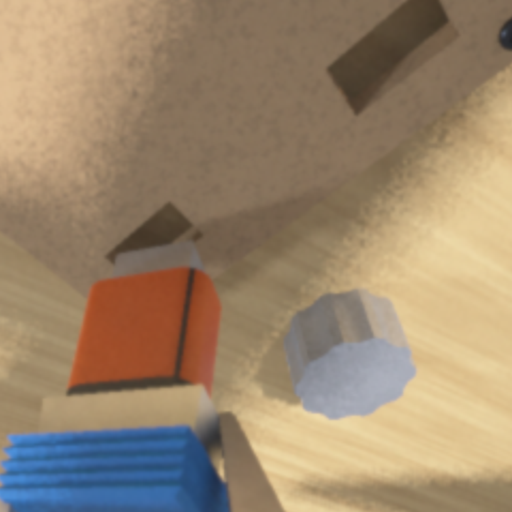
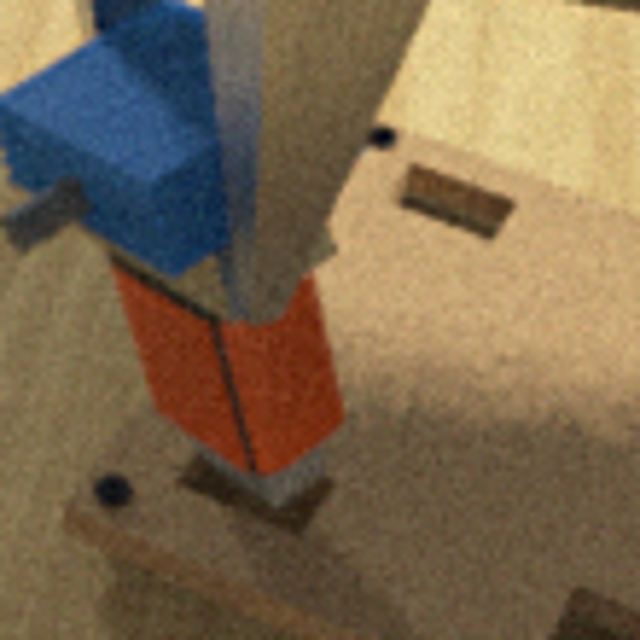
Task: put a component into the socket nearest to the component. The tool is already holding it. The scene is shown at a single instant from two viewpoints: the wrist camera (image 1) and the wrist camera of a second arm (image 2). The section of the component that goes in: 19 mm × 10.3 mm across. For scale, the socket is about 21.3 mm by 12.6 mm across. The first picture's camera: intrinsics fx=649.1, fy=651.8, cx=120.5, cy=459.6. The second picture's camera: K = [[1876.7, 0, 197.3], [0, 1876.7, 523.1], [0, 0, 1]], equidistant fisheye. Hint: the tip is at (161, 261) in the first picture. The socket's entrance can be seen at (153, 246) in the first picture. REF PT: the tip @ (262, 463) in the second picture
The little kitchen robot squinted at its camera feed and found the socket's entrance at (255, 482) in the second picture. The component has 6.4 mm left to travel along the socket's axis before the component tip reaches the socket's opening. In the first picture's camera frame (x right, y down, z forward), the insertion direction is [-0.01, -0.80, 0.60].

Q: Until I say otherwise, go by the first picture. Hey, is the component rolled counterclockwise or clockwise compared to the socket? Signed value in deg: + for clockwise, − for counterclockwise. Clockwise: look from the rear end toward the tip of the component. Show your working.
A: Across its tip, its midline runs from (127, 267) to (198, 255)
Matched to the socket, that would run from (134, 276) to (191, 245)
So it's rolled about 22° clockwise
Answer: 22
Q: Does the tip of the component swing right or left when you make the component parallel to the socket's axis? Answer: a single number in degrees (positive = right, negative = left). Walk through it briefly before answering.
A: Tip at (161, 261)
50 mm back along its center line: (129, 449)
If it were straight, that would be at (174, 425)
The difference has a component of 47.9 px left
At about 5.06 px/mm, that's 47.9 / 5.06 = 9.5 mm
Its rear end leans asin(9.5 / 50) = 11° that way, so its tip points right
Answer: -11
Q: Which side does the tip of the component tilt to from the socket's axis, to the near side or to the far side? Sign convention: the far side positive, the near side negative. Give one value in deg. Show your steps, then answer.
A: Tip at (161, 261)
50 mm back along its center line: (129, 449)
If it were straight, that would be at (174, 425)
The difference has a component of 27.9 px to the far side
At about 3.17 px/mm, that's 27.9 / 3.17 = 8.8 mm
Its rear end leans asin(8.8 / 50) = 10° that way, so its tip points to the near side
Answer: -10
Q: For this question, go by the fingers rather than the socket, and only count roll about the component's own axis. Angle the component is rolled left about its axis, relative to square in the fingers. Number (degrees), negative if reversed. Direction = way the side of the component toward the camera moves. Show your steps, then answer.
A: Across its tip, its midline runs from (127, 267) to (198, 255)
Square in the fingers, that would run from (124, 260) to (199, 262)
So it's rolled about 15° left
Answer: 15
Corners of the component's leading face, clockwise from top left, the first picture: (119, 253), (192, 240), (204, 270), (134, 281)
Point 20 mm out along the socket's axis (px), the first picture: (156, 300)
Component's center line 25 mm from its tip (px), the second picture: (228, 335)
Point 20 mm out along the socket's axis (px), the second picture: (262, 392)
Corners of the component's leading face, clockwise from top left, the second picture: (200, 455), (249, 420), (326, 472), (277, 509)
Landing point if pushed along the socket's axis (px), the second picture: (260, 491)
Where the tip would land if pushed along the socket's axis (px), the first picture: (160, 245)
